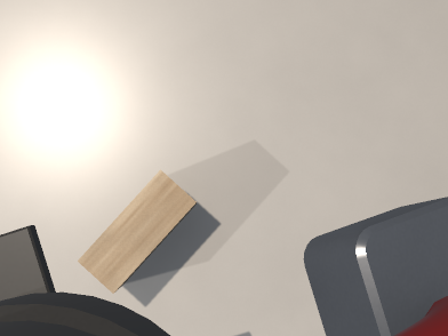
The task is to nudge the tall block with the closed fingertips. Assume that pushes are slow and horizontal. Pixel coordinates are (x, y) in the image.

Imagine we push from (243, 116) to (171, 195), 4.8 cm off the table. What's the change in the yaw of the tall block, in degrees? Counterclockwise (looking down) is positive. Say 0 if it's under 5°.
0
